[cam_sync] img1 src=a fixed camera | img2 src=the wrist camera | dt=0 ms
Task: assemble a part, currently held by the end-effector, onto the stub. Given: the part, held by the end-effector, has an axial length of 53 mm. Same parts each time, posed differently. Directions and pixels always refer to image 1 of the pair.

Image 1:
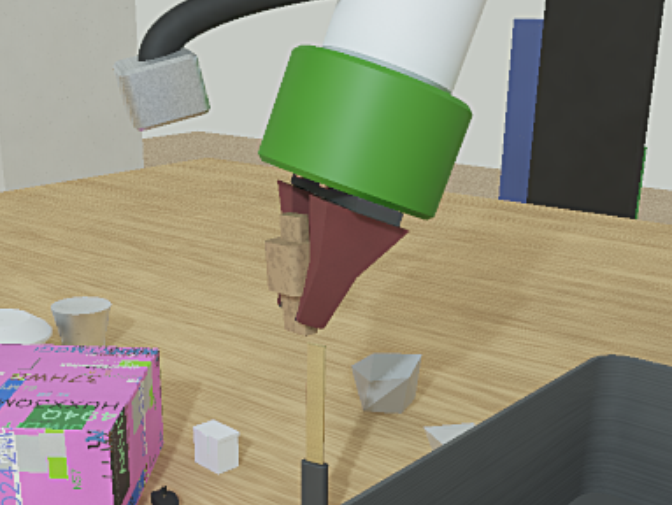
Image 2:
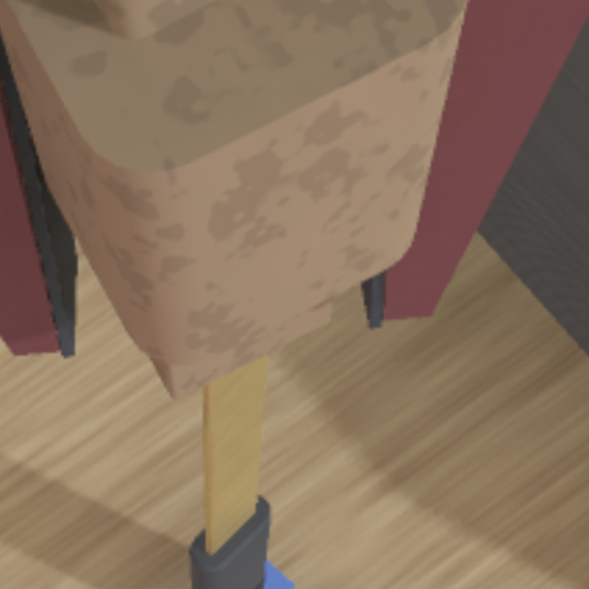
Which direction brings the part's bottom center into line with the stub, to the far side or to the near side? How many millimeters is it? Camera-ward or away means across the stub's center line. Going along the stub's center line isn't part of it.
Far side, 1.2 mm
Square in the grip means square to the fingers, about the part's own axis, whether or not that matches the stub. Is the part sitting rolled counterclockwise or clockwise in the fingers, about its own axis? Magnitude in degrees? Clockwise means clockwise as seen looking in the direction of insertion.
Counterclockwise, 23 deg
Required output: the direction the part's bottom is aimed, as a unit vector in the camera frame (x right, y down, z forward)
[0.06, 0.94, 0.35]

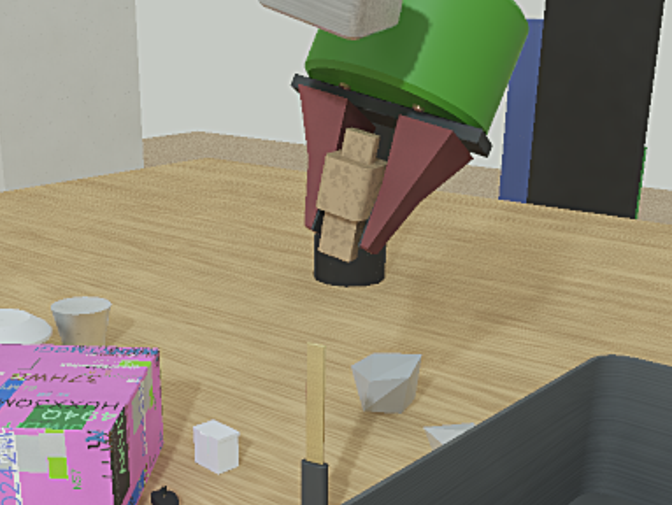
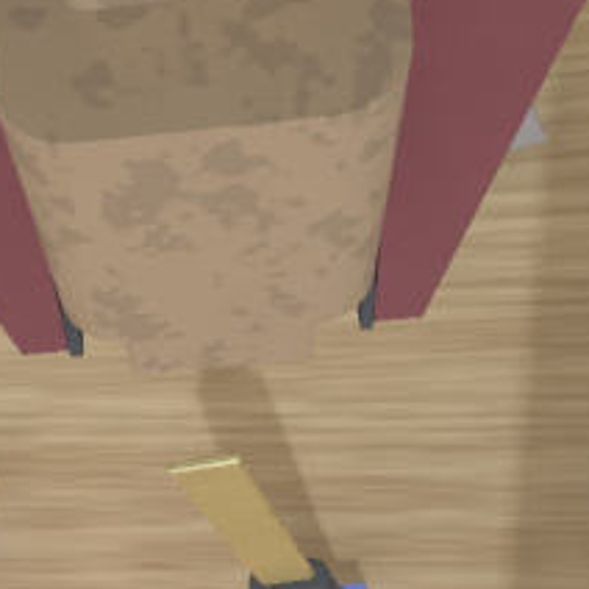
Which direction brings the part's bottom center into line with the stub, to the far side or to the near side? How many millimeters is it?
Far side, 11.0 mm
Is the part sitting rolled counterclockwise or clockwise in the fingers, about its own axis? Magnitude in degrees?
0 deg
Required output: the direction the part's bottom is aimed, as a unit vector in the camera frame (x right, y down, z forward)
[-0.19, 0.87, 0.45]

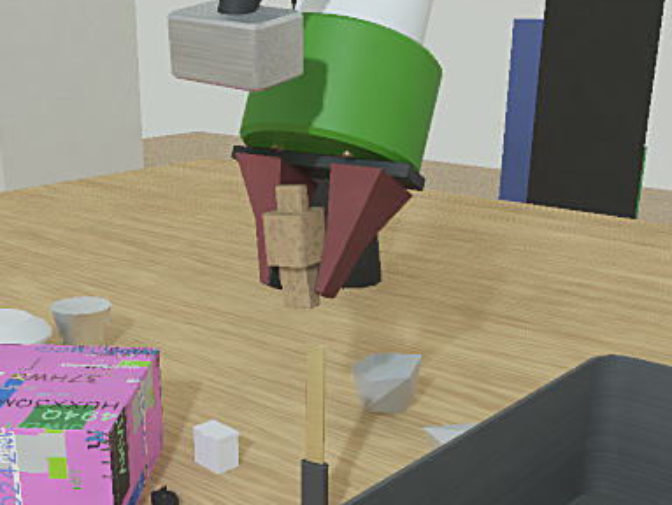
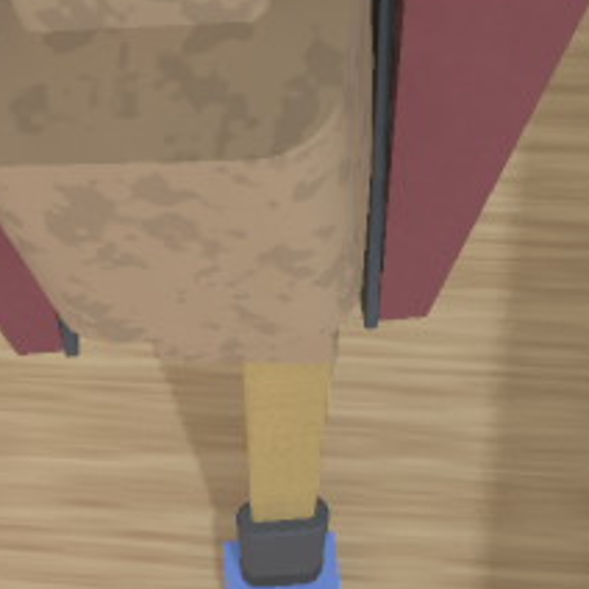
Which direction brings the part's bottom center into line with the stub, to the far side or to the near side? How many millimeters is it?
Far side, 3.5 mm
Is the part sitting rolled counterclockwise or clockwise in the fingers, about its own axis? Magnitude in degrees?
Clockwise, 9 deg
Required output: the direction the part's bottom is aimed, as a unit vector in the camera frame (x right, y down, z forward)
[0.09, 0.94, 0.32]

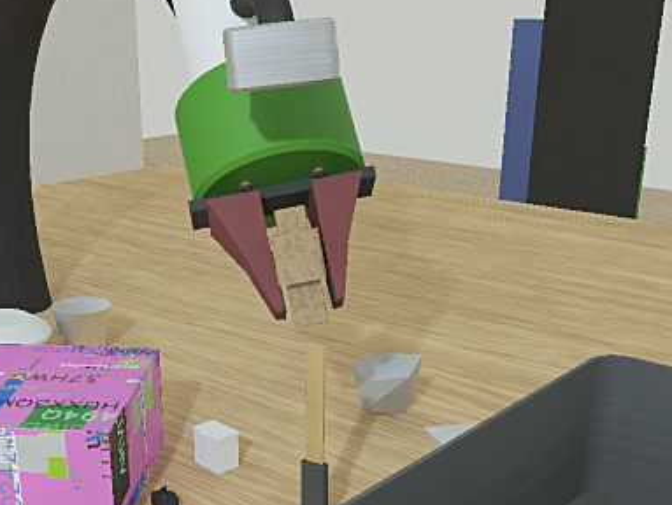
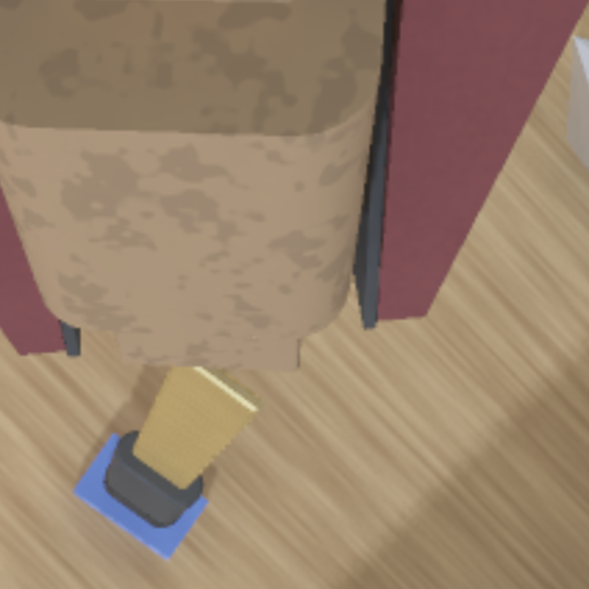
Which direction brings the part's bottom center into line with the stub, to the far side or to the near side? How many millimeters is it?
Near side, 1.9 mm
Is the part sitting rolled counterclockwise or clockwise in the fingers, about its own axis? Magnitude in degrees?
Clockwise, 9 deg
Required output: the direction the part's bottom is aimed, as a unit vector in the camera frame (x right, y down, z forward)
[0.19, 0.97, 0.17]

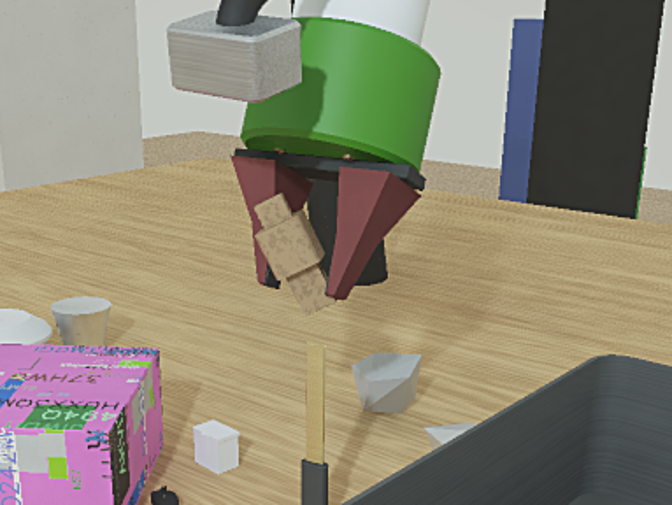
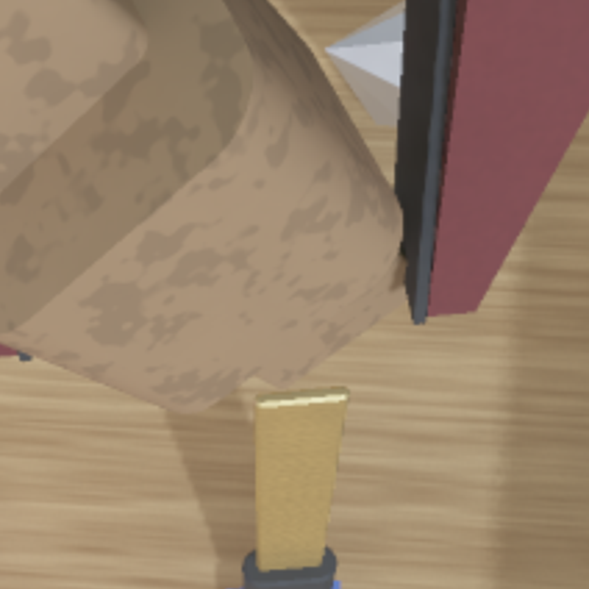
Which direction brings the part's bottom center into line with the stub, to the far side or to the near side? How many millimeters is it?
Far side, 1.2 mm
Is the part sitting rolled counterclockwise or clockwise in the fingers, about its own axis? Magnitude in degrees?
Counterclockwise, 23 deg
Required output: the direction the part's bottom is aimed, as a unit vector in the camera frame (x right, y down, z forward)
[0.44, 0.87, 0.23]
